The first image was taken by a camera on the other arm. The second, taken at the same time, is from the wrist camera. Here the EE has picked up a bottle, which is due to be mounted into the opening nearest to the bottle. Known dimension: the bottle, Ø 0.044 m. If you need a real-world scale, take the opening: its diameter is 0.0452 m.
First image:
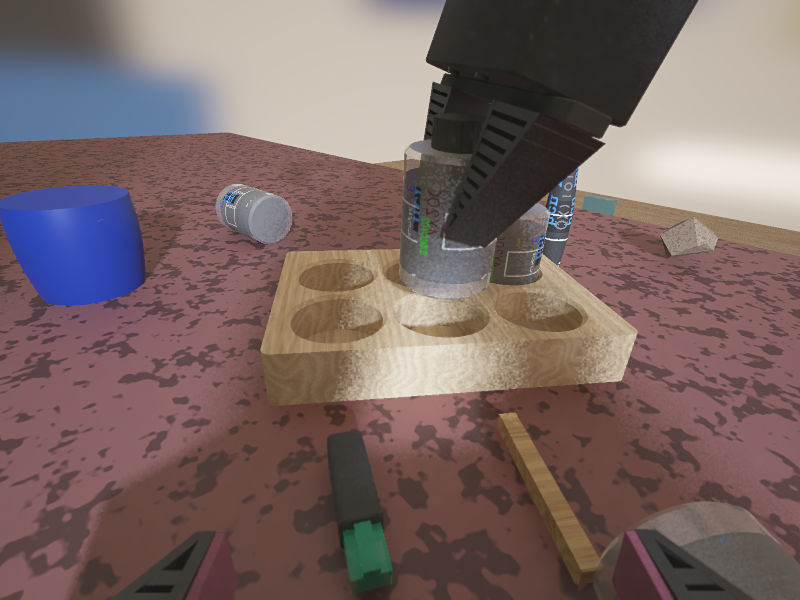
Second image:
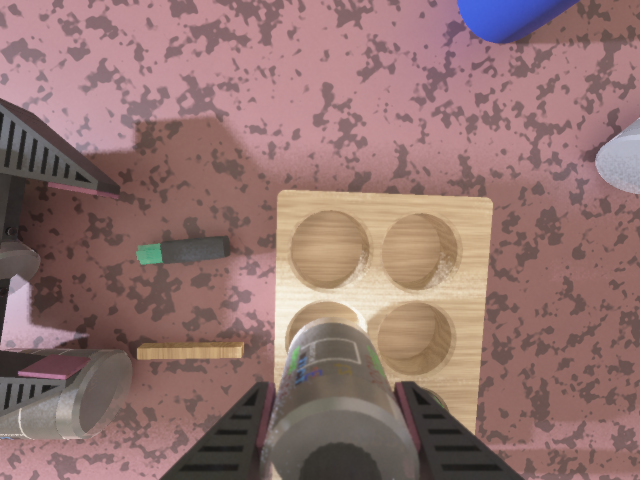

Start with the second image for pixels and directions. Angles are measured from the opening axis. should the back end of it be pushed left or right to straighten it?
right
